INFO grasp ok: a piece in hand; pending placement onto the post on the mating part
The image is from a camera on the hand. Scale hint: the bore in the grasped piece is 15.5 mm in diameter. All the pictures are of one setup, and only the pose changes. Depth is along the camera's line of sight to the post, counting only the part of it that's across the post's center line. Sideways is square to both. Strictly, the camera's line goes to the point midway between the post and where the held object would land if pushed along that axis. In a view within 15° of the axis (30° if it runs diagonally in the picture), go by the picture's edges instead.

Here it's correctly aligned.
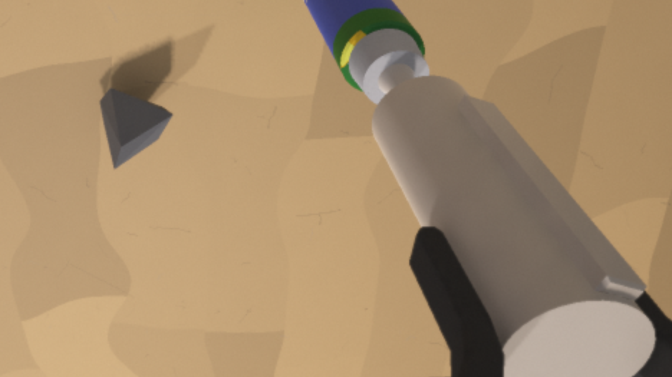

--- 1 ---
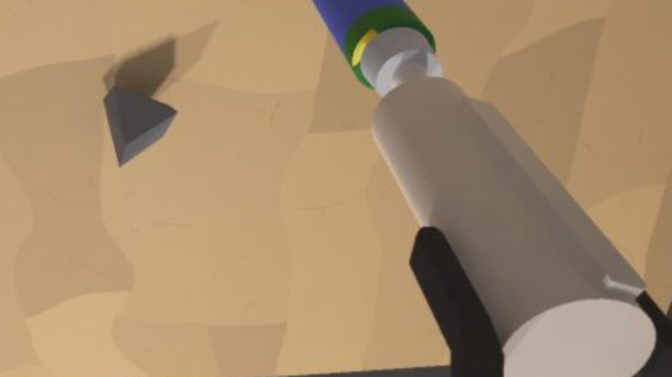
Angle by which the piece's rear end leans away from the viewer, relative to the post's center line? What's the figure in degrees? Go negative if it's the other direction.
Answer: -2

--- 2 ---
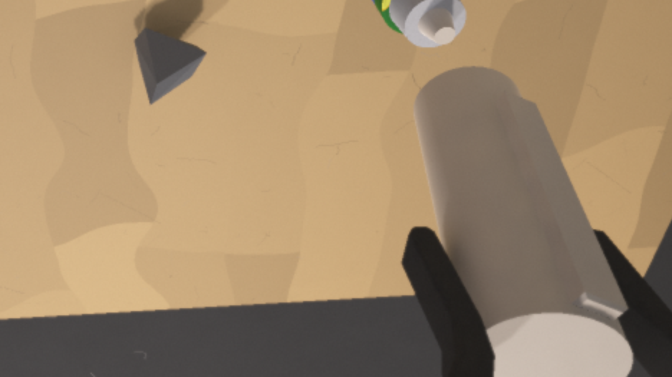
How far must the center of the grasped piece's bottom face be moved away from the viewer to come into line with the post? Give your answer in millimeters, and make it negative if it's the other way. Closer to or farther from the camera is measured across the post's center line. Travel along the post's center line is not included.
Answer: 5
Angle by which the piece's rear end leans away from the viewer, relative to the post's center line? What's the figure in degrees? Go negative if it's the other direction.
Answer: -8

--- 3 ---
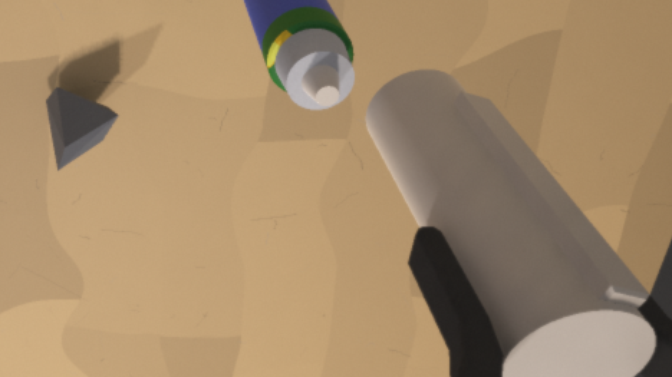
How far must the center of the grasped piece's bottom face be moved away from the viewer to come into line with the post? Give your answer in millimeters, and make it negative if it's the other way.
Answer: -9
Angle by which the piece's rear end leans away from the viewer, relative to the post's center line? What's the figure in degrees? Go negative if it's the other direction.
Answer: 4

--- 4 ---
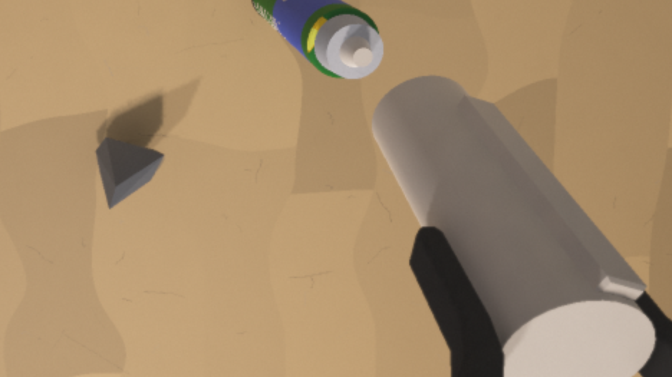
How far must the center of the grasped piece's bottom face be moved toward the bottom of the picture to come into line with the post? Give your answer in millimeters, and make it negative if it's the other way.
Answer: -4
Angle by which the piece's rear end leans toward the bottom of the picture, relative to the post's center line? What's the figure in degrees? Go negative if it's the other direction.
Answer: 14

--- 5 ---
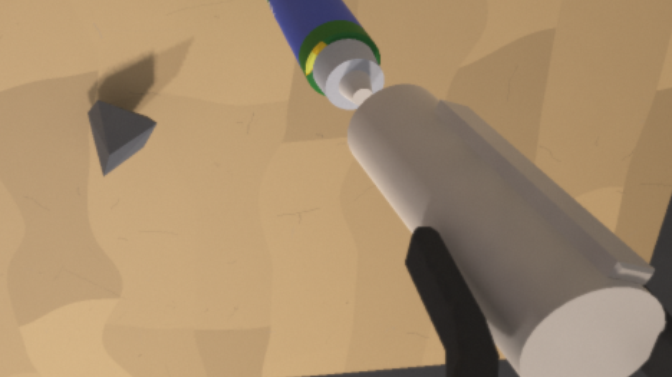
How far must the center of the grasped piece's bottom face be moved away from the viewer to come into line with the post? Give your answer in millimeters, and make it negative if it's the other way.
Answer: 7

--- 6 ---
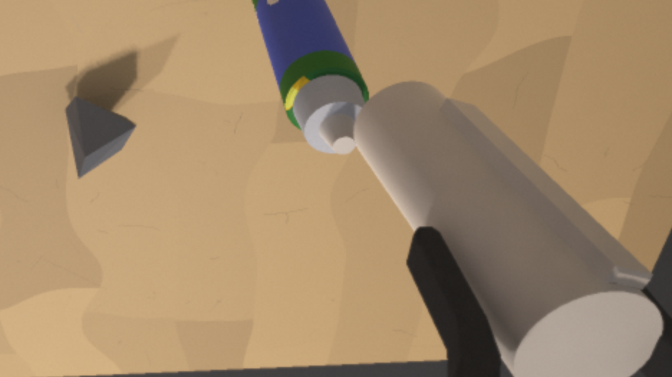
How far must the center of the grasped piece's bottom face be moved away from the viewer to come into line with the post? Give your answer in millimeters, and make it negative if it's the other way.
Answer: 3
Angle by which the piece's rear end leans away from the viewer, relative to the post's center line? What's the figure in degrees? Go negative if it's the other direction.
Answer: -3

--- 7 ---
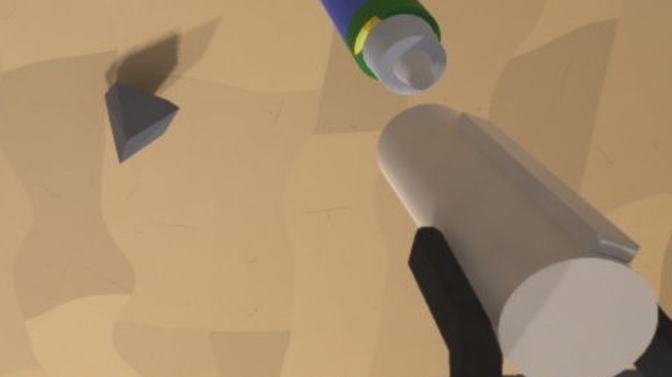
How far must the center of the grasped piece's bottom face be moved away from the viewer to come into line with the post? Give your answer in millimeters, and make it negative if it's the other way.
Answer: -9
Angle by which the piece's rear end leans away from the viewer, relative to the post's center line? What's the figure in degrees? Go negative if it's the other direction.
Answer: -11
